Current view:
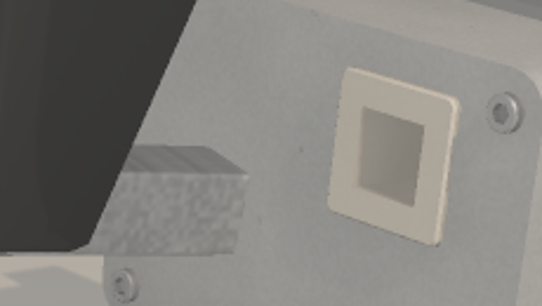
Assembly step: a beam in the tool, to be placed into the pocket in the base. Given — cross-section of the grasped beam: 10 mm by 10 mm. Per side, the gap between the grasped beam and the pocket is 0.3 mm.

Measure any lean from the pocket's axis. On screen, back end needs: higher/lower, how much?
Lower, 7°
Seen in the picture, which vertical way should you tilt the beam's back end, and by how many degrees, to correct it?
Down, 7°
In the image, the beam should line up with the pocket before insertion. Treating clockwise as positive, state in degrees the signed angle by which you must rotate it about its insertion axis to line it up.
-6°
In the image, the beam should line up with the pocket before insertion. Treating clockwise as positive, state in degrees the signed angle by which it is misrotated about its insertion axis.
+6°
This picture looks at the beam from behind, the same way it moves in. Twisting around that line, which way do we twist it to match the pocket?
Counterclockwise.
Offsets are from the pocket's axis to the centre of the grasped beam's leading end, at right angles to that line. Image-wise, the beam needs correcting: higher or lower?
Higher
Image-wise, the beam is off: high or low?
Low
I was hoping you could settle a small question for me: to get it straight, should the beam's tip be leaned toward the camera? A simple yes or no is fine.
No
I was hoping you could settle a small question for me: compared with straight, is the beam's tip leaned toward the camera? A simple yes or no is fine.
Yes
